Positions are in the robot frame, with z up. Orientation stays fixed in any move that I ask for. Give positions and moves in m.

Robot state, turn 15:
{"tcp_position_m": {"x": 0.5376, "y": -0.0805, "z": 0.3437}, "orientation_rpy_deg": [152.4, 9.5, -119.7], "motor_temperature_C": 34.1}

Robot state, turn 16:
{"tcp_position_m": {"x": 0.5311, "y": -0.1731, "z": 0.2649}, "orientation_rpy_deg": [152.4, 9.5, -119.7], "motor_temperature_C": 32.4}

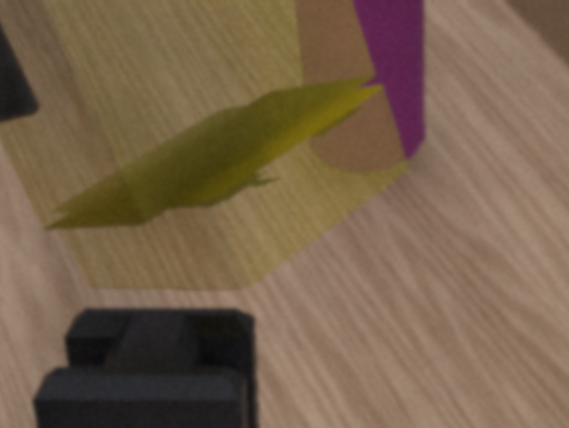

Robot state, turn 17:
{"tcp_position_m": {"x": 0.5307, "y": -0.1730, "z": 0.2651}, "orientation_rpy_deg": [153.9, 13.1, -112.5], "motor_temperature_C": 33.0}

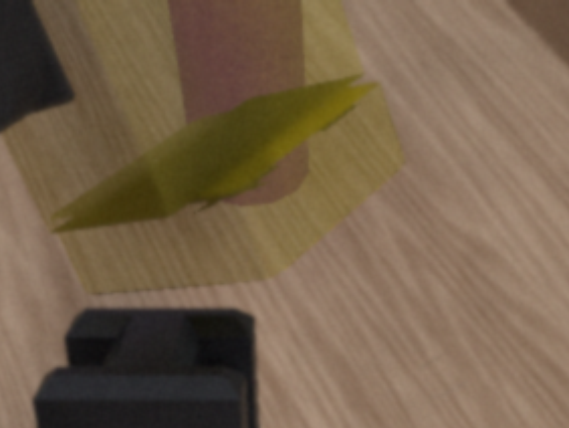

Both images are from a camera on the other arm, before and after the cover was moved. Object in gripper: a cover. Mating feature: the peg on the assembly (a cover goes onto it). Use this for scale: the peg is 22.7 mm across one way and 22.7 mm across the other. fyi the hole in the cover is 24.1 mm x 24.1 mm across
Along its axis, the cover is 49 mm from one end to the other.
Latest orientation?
[153.9, 13.1, -112.5]
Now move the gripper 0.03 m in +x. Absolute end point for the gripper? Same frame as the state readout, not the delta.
{"x": 0.5607, "y": -0.1730, "z": 0.2651}
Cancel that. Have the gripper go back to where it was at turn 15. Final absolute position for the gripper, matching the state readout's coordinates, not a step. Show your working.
Now at {"x": 0.5307, "y": -0.1730, "z": 0.2651}
Move by {"x": 0.0069, "y": 0.0925, "z": 0.0786}
x: 0.5307 + 0.0069 = 0.5376
y: -0.1730 + 0.0925 = -0.0805
z: 0.2651 + 0.0786 = 0.3437
Answer: {"x": 0.5376, "y": -0.0805, "z": 0.3437}
